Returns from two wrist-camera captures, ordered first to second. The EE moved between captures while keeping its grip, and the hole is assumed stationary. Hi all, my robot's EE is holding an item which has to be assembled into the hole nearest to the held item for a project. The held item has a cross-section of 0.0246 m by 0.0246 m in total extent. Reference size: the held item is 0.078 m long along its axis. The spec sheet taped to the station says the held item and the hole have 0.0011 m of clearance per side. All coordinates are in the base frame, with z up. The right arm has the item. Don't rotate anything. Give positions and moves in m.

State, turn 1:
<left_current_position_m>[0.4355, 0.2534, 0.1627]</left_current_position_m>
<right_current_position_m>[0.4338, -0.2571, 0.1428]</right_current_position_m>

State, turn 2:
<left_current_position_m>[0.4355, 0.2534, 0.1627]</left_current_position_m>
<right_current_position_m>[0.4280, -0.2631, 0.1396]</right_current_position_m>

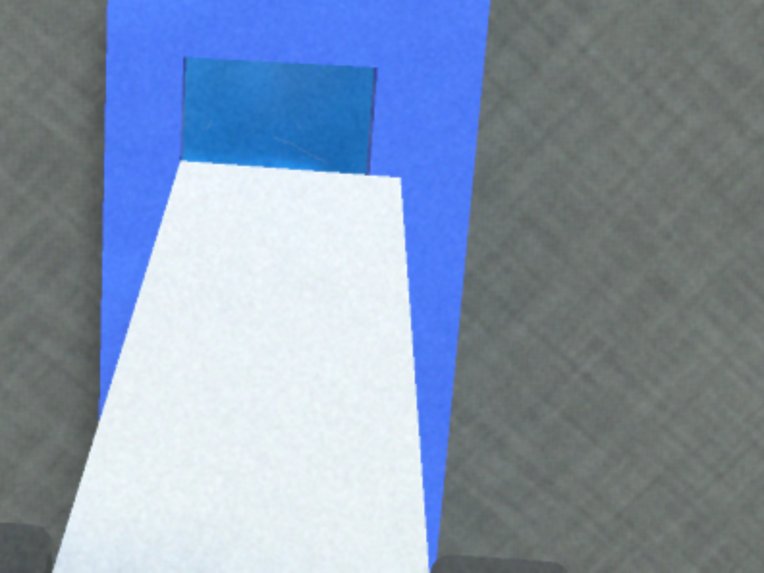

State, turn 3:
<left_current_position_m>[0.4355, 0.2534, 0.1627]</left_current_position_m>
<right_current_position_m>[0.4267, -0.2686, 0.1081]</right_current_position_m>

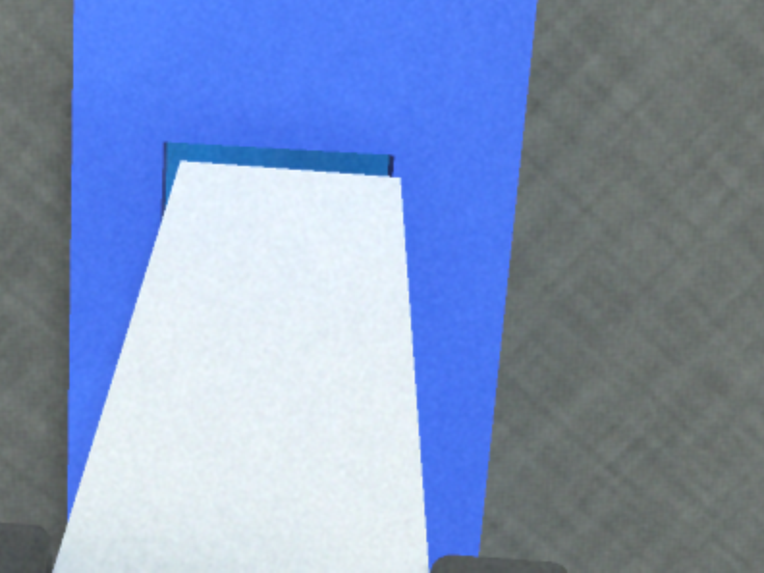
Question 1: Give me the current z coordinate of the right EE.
0.1081 m
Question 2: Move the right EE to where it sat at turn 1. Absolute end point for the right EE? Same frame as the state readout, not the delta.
[0.4338, -0.2571, 0.1428]
